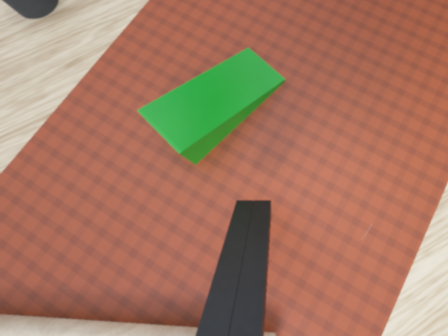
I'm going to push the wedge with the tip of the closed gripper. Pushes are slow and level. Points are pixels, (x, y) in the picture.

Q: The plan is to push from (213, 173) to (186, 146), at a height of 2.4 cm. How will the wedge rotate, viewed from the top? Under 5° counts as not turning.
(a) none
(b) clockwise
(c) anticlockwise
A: b
